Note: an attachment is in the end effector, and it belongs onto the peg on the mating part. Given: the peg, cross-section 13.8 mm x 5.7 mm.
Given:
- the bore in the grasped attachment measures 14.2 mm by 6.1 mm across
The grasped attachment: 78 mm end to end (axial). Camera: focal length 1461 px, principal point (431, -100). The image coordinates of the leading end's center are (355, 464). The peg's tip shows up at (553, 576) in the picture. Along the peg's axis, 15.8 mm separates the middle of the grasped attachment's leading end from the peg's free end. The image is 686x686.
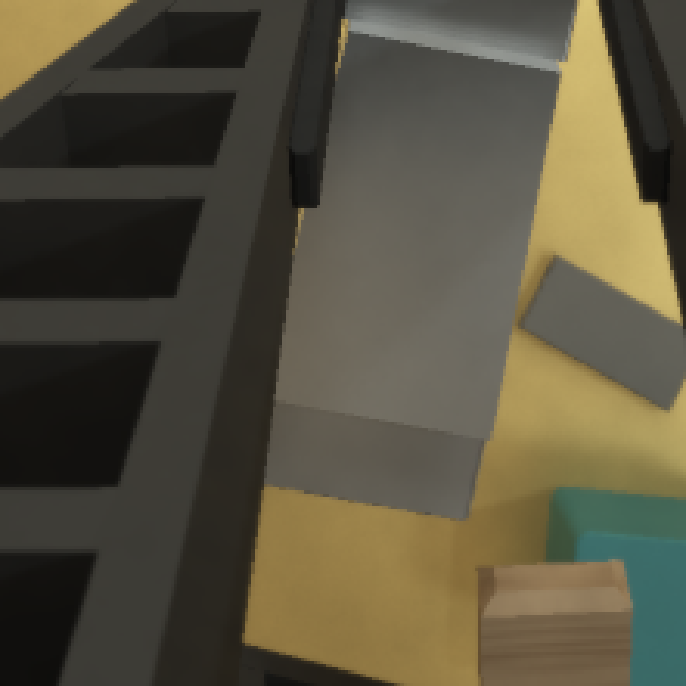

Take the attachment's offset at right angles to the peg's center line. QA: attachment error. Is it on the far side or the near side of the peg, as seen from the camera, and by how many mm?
Near side, 2 mm
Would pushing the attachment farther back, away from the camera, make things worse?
No
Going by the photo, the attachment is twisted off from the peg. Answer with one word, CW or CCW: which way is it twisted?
CW
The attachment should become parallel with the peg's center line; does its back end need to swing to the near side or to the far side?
near side
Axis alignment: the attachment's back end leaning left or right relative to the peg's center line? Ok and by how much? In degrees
13 degrees right
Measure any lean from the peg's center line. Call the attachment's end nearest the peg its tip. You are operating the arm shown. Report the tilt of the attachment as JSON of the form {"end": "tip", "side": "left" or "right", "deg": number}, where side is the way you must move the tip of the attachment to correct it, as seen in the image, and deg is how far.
{"end": "tip", "side": "right", "deg": 13}
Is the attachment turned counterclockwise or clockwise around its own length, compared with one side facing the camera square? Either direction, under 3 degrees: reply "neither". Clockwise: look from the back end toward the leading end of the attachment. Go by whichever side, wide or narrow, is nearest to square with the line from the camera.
counterclockwise
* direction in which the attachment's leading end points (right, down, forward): [-0.21, 0.96, 0.17]
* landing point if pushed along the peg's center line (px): (363, 601)
